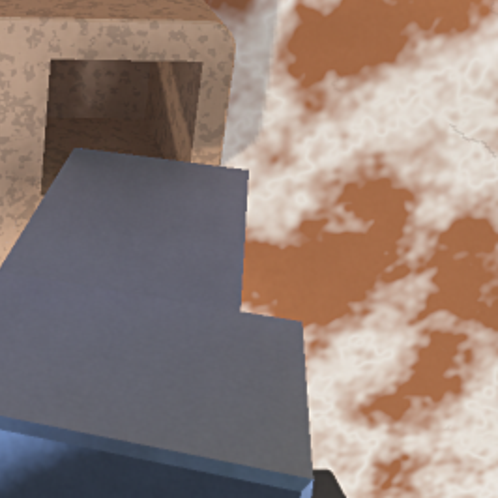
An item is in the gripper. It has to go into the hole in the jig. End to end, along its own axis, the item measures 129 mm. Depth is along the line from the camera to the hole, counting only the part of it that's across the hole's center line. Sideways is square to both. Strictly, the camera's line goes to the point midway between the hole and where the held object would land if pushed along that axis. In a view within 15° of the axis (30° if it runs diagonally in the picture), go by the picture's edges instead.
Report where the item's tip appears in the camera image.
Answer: (152, 239)

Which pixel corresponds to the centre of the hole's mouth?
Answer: (119, 130)

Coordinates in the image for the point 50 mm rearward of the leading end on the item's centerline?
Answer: (124, 336)

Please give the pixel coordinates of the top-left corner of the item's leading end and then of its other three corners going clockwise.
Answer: (74, 147), (249, 169), (230, 332), (62, 303)

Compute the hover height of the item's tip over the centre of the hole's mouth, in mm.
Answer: 38.3 mm

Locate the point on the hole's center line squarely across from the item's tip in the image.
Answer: (155, 205)

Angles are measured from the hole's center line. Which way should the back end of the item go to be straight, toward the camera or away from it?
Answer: Away from the camera, by 17°.

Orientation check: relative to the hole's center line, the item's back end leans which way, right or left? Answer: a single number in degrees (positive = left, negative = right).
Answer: 13

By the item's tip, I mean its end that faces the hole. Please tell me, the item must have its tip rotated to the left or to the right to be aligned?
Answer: To the left.

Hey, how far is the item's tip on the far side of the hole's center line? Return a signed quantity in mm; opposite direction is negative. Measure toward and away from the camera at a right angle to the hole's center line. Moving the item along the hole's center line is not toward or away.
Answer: 7.3

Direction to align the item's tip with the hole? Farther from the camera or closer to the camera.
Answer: Closer
